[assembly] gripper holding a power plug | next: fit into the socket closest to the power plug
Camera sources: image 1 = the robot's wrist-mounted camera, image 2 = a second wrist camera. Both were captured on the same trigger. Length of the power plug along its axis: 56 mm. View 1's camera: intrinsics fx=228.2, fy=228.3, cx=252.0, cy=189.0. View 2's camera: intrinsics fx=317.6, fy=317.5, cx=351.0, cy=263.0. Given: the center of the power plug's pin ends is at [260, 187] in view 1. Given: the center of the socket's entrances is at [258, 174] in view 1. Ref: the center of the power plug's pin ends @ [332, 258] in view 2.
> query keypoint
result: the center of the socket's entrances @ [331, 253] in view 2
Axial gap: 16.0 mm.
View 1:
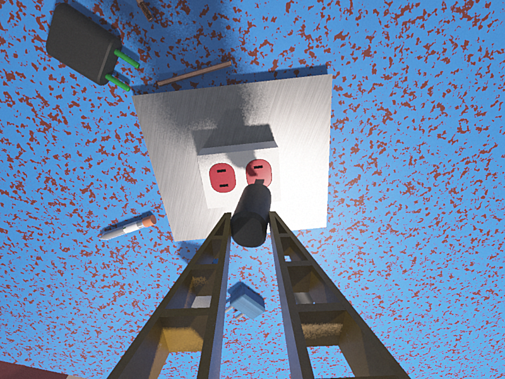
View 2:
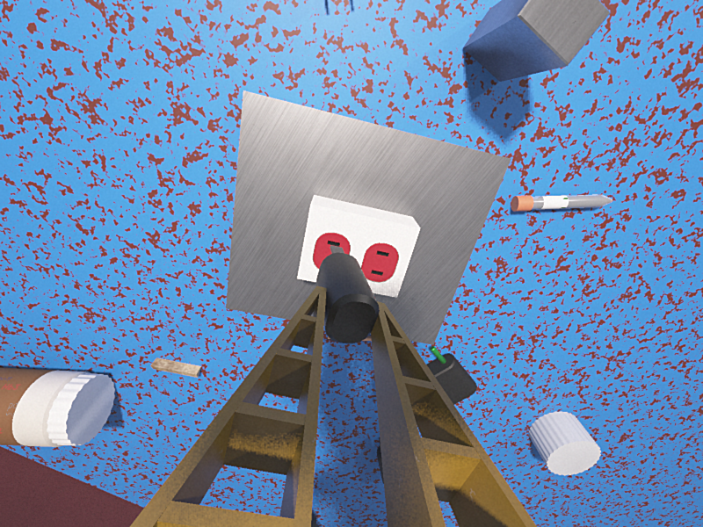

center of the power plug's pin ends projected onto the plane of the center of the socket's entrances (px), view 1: [259, 179]
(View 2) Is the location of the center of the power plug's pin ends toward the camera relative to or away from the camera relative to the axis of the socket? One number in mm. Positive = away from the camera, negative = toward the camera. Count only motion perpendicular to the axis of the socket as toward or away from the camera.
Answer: -4.2
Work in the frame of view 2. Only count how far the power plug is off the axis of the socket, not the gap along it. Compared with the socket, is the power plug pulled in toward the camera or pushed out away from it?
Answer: Pulled in
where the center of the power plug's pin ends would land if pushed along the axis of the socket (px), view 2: [333, 246]
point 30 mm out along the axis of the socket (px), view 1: [261, 190]
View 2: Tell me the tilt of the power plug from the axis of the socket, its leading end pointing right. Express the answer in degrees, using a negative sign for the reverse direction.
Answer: -10
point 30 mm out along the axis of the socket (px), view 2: [329, 277]
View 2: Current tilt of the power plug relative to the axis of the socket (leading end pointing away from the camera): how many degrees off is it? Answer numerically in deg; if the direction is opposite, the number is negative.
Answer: -2
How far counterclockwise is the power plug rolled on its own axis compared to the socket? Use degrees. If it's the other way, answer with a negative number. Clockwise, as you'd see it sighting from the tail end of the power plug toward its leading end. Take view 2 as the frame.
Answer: -4
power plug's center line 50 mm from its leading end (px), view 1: [249, 225]
